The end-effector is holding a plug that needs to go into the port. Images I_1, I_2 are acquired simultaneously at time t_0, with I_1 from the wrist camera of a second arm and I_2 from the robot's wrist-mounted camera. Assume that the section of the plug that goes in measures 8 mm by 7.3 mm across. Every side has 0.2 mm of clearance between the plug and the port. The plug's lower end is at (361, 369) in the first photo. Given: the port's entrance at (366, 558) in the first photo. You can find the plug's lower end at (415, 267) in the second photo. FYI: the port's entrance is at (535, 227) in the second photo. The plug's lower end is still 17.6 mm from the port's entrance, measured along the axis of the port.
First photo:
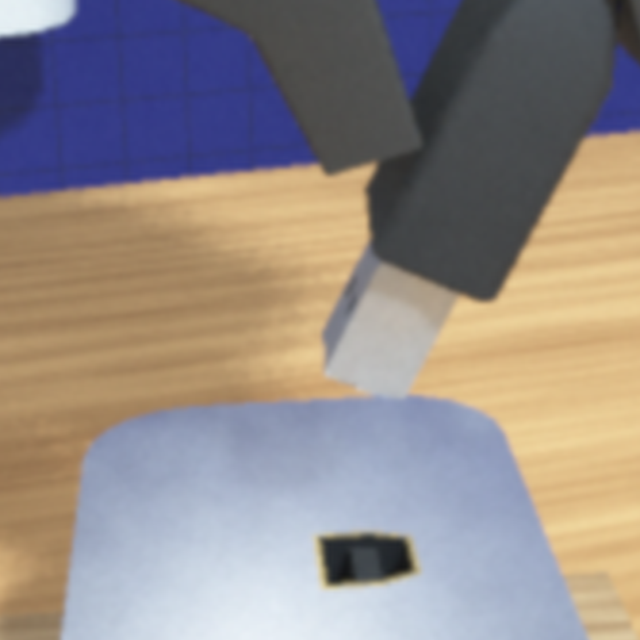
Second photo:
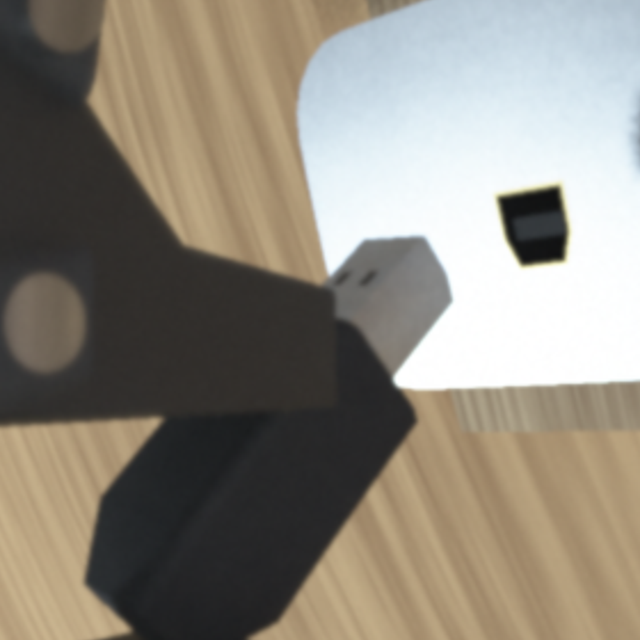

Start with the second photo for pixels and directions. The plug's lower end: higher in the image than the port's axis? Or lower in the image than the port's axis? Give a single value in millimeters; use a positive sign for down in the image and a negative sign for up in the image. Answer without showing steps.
-0.2
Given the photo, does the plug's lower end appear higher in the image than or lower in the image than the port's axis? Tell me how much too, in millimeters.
higher, 0.2 mm
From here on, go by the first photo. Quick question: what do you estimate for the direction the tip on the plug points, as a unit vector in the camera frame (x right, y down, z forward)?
[-0.44, 0.85, 0.29]
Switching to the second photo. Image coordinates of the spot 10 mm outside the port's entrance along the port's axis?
(471, 249)
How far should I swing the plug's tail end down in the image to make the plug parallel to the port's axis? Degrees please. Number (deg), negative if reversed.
-24.9
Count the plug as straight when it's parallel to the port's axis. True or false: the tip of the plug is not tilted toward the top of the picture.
False
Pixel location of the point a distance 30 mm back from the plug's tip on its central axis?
(197, 540)
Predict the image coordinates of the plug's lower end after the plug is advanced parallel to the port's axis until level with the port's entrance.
(535, 225)
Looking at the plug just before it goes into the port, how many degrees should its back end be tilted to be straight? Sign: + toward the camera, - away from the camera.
+9.0°
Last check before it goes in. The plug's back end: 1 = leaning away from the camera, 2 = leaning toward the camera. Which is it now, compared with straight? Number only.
1
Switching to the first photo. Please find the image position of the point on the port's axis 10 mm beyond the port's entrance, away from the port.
(365, 452)
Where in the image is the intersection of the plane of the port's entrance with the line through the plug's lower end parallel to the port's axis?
(364, 558)
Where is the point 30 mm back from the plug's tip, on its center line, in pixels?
(527, 54)
